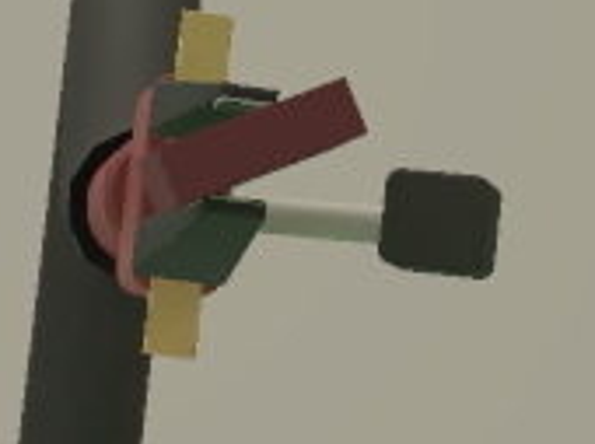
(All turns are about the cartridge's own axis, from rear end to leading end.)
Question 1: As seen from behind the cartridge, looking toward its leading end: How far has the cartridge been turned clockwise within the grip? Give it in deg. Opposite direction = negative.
28.5
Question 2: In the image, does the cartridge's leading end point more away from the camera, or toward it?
toward
